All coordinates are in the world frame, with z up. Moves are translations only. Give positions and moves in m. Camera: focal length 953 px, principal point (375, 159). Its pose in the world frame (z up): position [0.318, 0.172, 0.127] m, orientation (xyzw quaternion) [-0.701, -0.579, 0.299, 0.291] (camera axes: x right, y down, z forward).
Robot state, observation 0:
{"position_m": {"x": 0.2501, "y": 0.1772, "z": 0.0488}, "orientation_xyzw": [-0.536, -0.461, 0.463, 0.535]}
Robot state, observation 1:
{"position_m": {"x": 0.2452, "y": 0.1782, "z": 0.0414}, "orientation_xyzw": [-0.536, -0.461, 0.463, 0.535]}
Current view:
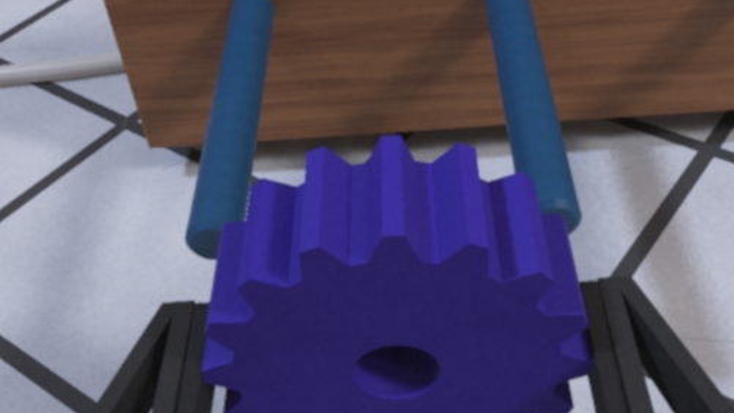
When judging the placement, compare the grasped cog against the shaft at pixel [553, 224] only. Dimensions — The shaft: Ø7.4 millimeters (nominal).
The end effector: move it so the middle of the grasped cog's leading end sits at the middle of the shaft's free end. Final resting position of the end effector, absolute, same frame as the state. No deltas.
{"x": 0.2387, "y": 0.1997, "z": 0.0380}
